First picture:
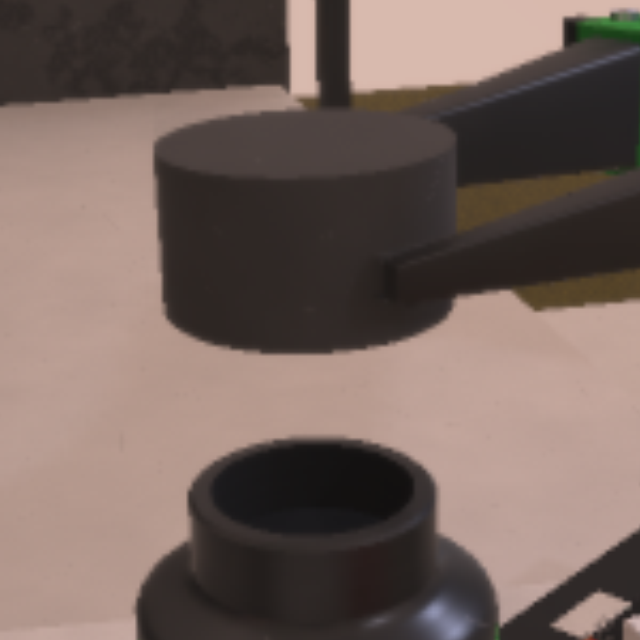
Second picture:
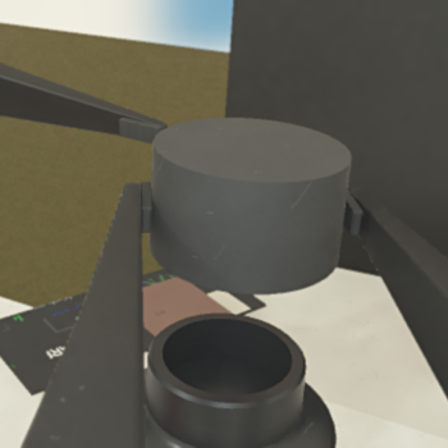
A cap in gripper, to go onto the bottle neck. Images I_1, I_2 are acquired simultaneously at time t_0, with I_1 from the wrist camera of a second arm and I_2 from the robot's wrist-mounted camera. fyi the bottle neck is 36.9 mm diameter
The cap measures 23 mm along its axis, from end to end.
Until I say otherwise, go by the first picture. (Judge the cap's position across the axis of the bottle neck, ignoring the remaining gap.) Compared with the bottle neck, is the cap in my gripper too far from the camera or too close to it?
It's too far from the camera.
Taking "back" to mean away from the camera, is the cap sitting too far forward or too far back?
too far back
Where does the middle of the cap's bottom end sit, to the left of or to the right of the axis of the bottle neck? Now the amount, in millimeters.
Right, 0.3 mm
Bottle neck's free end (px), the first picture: (312, 486)
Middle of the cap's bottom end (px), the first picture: (308, 302)
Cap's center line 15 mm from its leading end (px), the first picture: (305, 200)
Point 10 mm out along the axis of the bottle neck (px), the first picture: (310, 424)
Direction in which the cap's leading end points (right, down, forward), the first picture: [0.04, 0.93, 0.35]
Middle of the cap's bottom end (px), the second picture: (243, 247)
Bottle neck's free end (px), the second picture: (227, 353)
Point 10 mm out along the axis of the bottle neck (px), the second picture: (230, 316)
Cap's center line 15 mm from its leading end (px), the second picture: (249, 183)
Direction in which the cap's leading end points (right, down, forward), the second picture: [-0.07, 0.95, 0.31]
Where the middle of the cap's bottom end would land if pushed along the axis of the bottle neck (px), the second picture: (234, 357)
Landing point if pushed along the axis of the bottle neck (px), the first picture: (314, 480)
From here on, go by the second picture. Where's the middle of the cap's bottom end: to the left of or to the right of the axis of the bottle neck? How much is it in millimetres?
Right, 1.7 mm
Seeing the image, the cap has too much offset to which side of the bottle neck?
The right
